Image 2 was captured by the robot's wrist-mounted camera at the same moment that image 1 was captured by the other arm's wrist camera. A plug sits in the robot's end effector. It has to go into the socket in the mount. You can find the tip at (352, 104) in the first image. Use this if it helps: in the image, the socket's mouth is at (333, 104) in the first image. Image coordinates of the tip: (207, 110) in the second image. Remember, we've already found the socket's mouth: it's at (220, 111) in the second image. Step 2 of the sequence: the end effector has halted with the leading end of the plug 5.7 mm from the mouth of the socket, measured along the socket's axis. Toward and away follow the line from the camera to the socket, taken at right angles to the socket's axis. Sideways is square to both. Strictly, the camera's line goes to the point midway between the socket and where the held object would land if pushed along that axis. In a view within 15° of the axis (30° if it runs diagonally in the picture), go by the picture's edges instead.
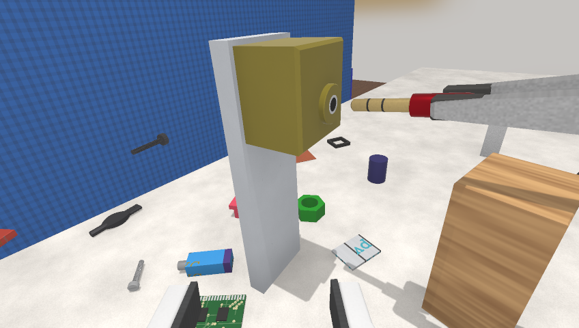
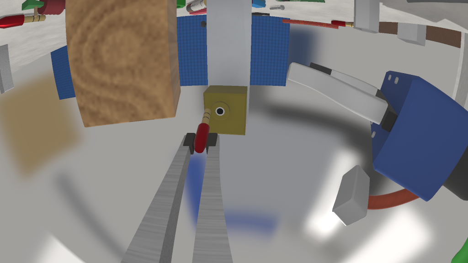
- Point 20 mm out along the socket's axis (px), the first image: (373, 109)
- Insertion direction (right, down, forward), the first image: [-0.83, -0.22, 0.51]
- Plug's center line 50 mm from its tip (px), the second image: (200, 142)
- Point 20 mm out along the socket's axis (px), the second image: (216, 119)
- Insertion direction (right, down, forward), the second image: [0.10, -0.47, 0.88]
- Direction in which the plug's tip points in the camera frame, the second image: [0.00, -0.59, 0.81]
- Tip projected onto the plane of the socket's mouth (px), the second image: (209, 108)
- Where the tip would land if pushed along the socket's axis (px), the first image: (342, 103)

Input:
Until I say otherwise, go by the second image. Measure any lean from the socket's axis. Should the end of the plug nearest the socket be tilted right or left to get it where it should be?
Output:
right

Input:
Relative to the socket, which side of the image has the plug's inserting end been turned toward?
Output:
Left

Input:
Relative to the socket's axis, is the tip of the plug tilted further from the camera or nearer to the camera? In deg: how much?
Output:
Nearer, 4.2 degrees

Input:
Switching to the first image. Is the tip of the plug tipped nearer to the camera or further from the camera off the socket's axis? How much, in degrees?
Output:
Further, 7.8 degrees

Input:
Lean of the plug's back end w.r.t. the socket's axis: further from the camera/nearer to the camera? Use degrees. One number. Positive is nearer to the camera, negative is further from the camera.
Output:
7.8
